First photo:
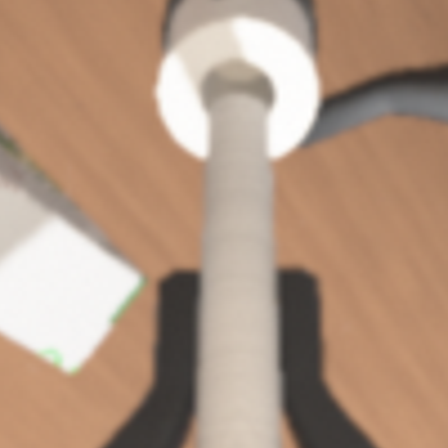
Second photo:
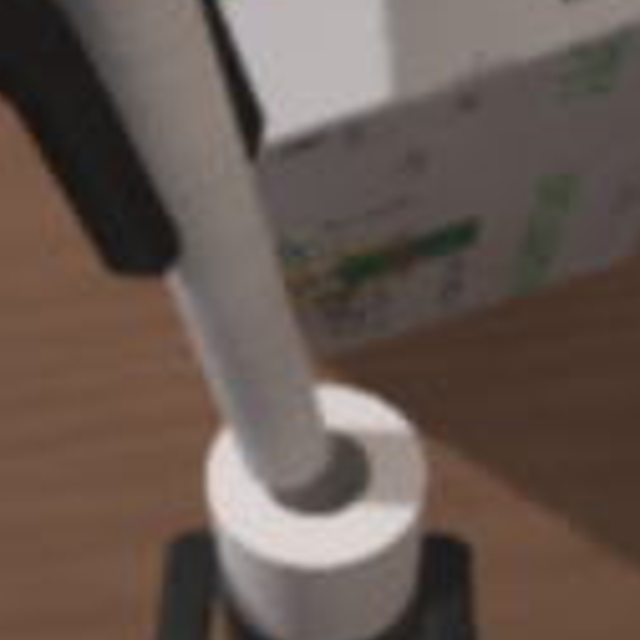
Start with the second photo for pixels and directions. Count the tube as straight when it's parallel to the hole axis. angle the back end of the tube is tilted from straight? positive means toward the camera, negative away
-5.3°

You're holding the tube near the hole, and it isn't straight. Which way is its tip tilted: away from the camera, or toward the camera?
toward

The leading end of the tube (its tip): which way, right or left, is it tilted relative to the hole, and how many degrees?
Right, 10.3°

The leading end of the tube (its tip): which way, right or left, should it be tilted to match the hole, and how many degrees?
Left, 10.3°

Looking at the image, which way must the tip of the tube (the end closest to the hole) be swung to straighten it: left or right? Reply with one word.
left

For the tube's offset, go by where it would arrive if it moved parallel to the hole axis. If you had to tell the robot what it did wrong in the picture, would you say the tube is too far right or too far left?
I'd say it's too far left.

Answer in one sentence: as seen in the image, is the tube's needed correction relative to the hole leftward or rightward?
Its needed correction is rightward.

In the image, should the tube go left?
No

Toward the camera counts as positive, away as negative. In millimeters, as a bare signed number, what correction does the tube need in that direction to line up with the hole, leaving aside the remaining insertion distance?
2

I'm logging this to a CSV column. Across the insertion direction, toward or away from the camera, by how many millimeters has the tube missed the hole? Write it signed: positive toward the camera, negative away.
-2

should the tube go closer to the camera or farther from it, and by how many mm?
closer to the camera, 2 mm
